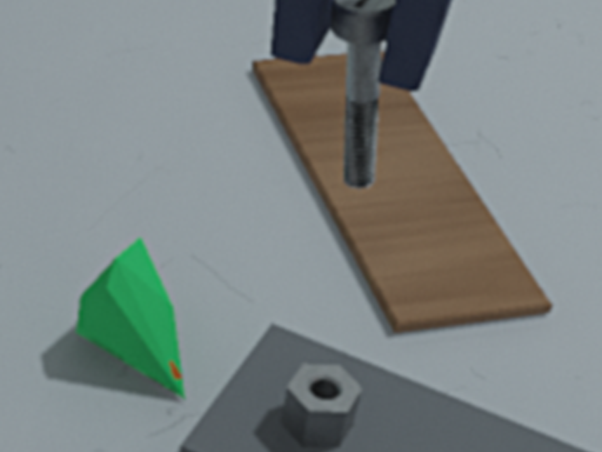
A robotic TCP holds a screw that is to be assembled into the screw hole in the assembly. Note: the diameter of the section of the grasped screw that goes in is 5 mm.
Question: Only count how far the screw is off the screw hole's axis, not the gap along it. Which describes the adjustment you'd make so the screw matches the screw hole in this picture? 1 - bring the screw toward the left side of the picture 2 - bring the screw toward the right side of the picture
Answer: 2
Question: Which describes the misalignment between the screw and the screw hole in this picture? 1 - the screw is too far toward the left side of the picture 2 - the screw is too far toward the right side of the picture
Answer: 1
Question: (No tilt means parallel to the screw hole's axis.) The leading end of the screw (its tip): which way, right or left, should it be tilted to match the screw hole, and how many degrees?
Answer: Left, 8°
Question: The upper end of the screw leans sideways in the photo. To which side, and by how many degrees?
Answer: Left, 8°
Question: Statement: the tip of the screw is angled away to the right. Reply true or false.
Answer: true
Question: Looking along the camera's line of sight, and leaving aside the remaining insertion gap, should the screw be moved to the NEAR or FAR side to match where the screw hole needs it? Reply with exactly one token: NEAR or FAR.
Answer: FAR
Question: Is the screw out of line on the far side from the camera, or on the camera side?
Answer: On the camera side, 3.5 mm.
